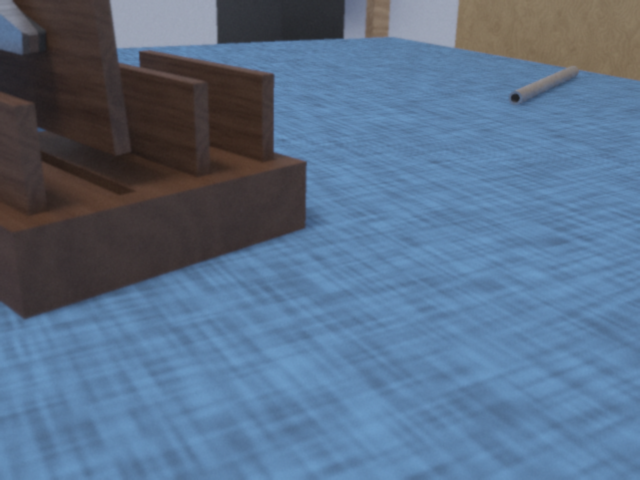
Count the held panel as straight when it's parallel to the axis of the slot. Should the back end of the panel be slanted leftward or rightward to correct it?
It should be slanted rightward.

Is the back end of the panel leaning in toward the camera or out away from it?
toward

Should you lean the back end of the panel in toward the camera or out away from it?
away

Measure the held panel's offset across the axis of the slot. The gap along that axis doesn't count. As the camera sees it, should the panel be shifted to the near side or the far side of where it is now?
the near side
